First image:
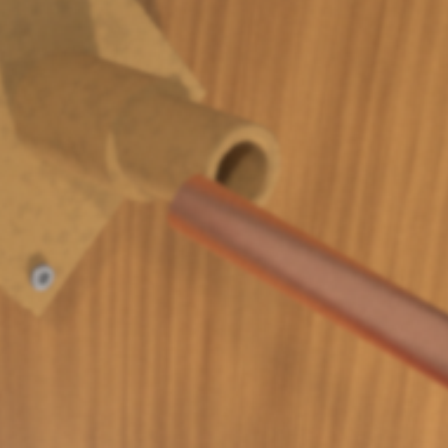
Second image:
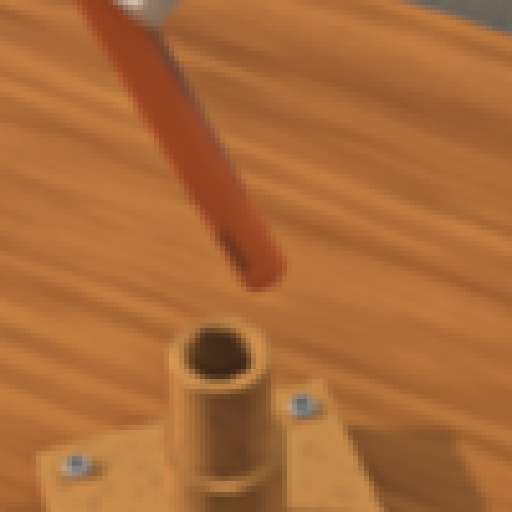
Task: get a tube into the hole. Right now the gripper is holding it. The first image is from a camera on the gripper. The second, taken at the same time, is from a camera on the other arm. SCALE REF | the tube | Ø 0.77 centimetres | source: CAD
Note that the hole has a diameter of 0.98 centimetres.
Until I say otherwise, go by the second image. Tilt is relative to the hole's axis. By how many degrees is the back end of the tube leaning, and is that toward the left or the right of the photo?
18°, toward the left.
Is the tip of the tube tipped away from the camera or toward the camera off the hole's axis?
Away
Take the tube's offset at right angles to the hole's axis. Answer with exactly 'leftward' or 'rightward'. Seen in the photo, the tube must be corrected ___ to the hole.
leftward
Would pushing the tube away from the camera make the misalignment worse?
Yes
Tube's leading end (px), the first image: (187, 201)
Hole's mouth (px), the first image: (243, 175)
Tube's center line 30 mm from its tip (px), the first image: (382, 313)
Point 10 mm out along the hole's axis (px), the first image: (293, 194)
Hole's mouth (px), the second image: (220, 352)
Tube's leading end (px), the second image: (261, 269)
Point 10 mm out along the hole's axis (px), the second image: (219, 305)
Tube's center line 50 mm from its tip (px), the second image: (132, 44)
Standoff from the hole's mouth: 4 mm
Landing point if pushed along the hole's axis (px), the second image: (261, 289)
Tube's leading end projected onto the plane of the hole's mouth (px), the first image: (167, 192)
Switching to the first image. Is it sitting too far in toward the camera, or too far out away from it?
Too far in toward the camera
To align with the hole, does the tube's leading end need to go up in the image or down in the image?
Up
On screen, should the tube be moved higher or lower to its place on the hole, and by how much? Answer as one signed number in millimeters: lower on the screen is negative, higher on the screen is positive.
+6 mm
